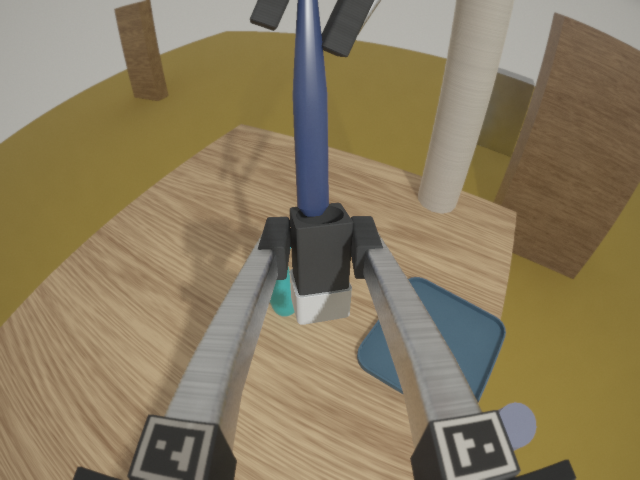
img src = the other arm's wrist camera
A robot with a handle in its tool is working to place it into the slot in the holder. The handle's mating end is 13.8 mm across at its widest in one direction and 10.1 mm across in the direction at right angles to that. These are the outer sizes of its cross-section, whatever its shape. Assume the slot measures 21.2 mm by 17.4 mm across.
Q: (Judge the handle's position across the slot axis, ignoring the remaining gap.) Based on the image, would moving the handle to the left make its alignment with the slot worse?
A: Yes

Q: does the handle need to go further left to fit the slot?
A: no

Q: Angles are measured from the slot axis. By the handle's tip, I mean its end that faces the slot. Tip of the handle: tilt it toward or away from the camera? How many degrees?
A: Away, 5.2°

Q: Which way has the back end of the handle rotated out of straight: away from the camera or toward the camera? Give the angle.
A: Away from the camera, 5.2°

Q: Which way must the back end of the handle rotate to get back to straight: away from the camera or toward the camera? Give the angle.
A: Toward the camera, 5.2°
